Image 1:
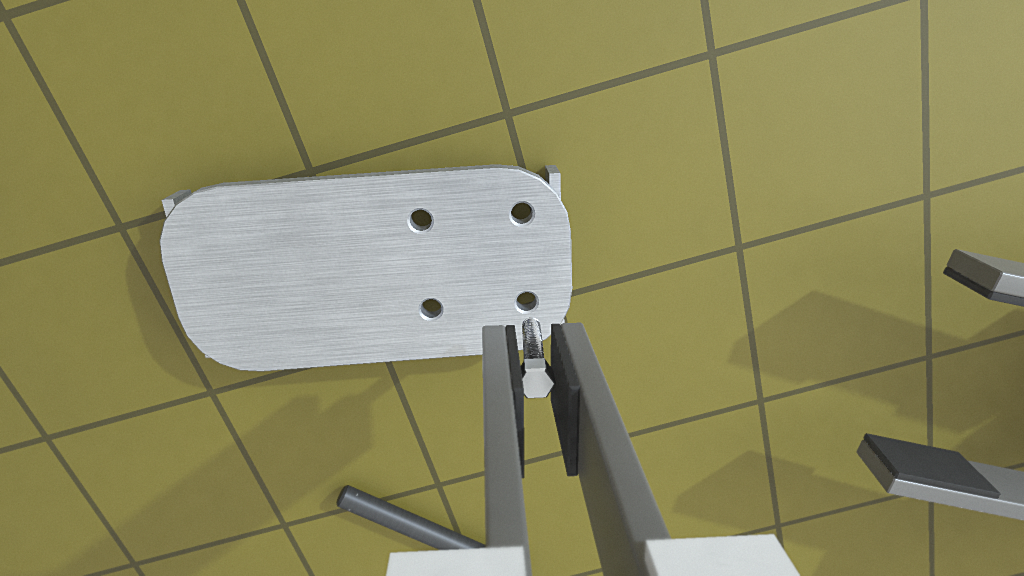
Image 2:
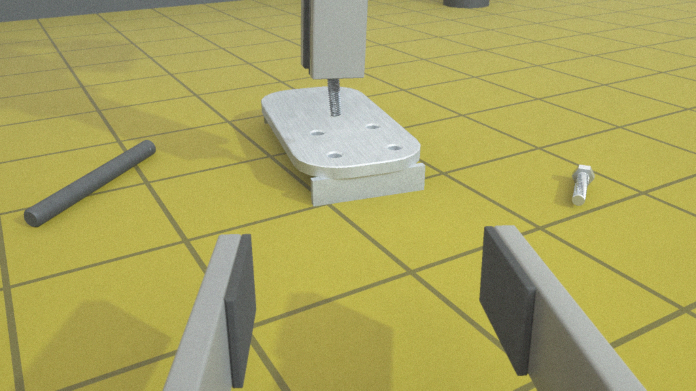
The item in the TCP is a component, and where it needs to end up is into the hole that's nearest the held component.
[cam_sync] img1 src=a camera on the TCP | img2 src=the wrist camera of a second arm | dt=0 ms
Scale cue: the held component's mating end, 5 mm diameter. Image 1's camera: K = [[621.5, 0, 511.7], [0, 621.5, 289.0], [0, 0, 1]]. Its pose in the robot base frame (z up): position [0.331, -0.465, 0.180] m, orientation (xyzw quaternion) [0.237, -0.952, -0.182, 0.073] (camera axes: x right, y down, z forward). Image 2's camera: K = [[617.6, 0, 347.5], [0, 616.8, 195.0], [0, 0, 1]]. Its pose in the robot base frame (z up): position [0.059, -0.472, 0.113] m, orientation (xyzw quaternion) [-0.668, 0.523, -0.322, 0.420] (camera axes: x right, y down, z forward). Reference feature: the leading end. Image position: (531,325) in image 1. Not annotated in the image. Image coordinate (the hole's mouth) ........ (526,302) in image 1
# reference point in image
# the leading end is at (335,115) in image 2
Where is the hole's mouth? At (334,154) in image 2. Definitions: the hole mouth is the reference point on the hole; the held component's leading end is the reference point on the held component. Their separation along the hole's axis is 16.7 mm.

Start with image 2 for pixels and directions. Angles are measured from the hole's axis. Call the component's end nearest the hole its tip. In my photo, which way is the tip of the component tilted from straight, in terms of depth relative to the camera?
Toward the camera
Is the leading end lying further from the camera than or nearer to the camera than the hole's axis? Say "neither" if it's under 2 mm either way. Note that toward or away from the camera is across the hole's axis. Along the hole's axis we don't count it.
neither
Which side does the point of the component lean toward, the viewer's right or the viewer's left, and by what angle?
The viewer's right, 3°
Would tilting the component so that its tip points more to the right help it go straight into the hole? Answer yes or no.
no
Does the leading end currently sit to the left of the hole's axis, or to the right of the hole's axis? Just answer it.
right
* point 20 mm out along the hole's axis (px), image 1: (532,333)
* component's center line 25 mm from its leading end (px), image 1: (535,377)
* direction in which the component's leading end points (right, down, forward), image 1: [-0.01, -0.42, 0.91]
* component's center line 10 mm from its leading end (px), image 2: (334,91)
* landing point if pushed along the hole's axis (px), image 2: (336,154)
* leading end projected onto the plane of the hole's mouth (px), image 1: (526,300)
